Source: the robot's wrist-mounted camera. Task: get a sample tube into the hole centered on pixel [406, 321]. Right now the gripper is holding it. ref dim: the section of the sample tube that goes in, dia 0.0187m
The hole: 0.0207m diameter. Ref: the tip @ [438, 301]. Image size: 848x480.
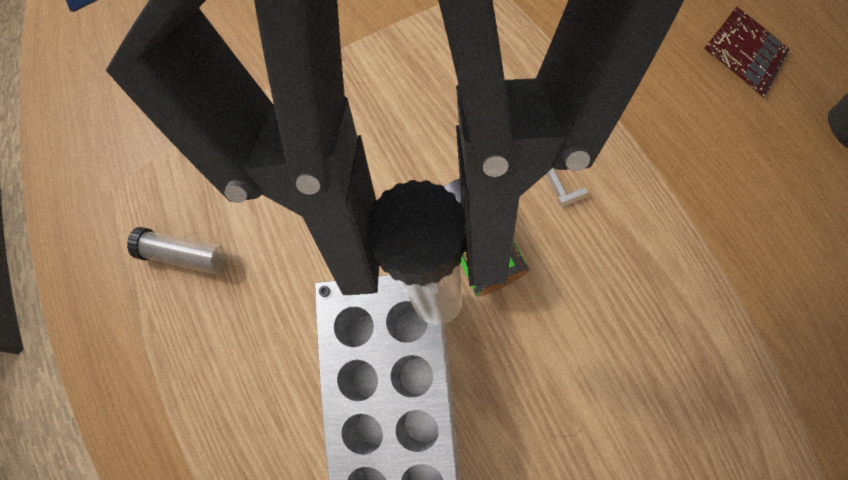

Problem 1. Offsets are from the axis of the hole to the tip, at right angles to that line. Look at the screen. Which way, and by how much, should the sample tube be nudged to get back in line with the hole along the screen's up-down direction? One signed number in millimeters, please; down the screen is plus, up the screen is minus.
+2.4 mm
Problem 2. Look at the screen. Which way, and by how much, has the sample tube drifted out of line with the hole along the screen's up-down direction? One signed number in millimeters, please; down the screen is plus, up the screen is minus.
-2.4 mm
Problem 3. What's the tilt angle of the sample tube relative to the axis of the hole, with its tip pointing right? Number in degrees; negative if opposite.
0
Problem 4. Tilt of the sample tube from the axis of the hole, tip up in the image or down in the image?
down
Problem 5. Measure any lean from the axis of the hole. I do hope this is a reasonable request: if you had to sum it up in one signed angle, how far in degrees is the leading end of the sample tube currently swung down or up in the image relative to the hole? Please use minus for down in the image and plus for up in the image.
-3°
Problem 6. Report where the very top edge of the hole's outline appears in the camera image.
[406, 300]
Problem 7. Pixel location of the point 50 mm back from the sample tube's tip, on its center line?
[426, 262]
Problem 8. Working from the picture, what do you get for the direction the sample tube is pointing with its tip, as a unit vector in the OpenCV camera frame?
[0.10, 0.35, 0.93]
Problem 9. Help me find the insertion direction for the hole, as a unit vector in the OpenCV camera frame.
[0.09, 0.30, 0.95]
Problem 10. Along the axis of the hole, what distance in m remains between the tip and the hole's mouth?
Can't tell exactly from nearly end-on: about 0.0370 to 0.0600 m. A look from the side would settle it.
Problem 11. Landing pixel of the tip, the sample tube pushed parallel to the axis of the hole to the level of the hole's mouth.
[443, 316]
